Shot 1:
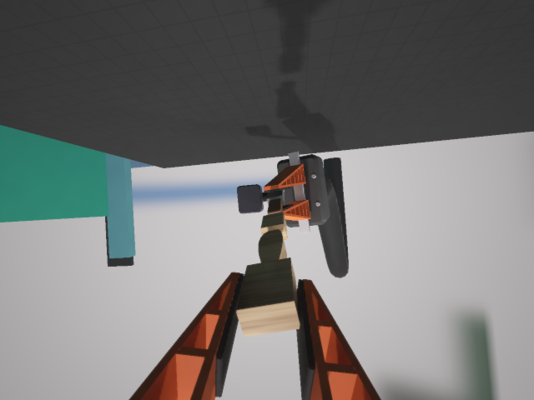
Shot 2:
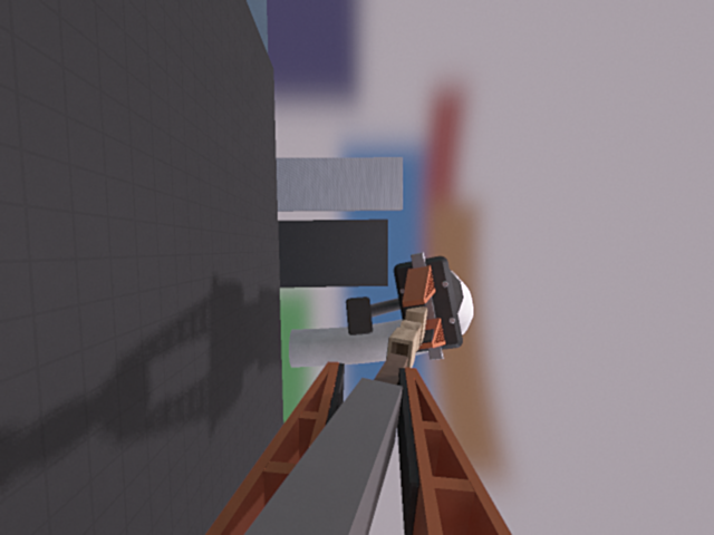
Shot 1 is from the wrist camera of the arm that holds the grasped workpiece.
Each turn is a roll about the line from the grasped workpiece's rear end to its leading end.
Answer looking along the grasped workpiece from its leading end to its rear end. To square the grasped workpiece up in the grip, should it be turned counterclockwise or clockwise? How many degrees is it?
18 deg counterclockwise
